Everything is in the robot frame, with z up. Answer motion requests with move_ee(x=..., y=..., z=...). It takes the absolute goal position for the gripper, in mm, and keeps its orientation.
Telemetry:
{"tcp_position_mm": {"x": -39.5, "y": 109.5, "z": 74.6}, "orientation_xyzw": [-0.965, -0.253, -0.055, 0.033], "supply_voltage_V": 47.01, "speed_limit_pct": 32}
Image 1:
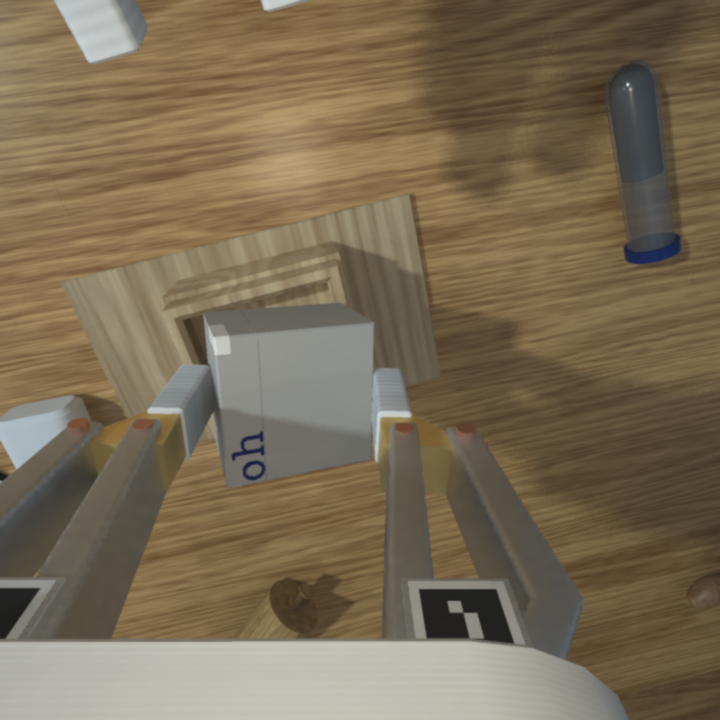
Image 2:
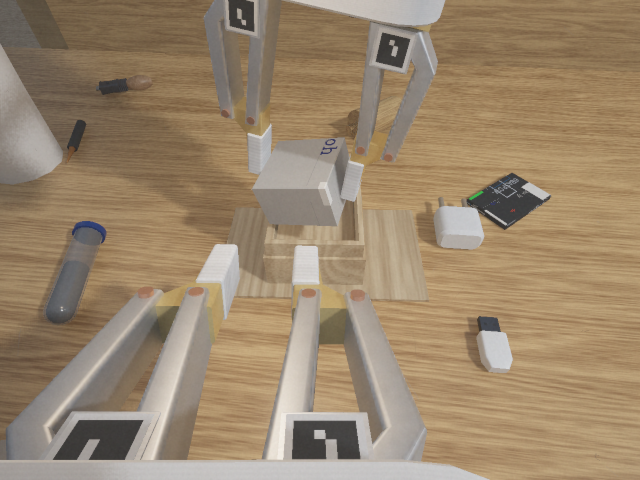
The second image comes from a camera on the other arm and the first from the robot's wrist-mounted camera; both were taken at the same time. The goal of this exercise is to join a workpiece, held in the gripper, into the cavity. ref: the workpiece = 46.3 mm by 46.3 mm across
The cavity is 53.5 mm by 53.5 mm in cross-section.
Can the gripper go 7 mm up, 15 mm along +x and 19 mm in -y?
move_ee(x=-24.5, y=90.5, z=81.6)
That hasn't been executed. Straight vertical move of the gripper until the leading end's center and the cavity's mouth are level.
move_ee(x=-39.5, y=109.5, z=62.7)
